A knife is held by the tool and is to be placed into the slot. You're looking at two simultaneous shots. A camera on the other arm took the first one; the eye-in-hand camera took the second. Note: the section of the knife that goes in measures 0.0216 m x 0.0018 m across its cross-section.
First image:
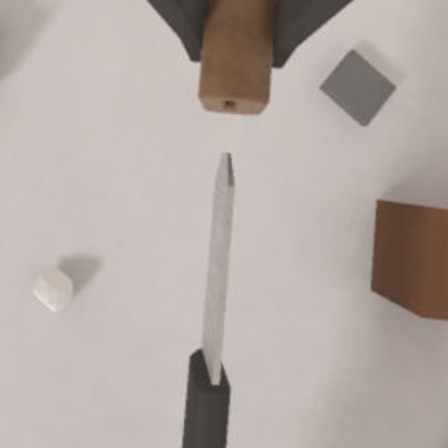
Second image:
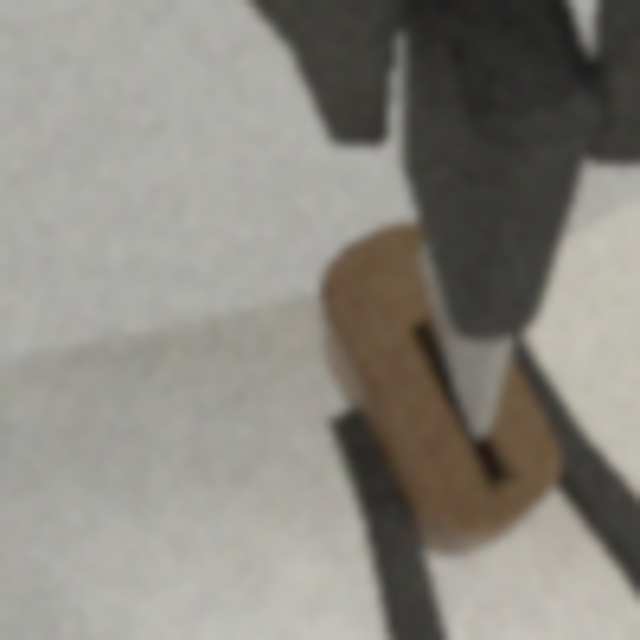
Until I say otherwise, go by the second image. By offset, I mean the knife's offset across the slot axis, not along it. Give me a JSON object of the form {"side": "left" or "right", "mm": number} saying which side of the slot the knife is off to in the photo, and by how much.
{"side": "left", "mm": 1}
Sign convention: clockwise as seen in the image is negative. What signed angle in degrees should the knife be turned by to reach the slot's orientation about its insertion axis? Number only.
10.6
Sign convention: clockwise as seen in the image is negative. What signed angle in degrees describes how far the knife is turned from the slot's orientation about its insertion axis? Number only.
-10.6
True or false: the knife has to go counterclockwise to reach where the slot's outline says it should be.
True.
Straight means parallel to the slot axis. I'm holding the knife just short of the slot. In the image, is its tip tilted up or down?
Down
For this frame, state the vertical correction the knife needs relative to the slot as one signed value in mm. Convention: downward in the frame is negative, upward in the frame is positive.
-3 mm
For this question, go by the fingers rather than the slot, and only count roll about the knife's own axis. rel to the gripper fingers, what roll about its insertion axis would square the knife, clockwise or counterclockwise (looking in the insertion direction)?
clockwise
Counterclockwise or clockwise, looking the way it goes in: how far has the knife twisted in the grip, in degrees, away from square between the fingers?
counterclockwise, 20.9 degrees
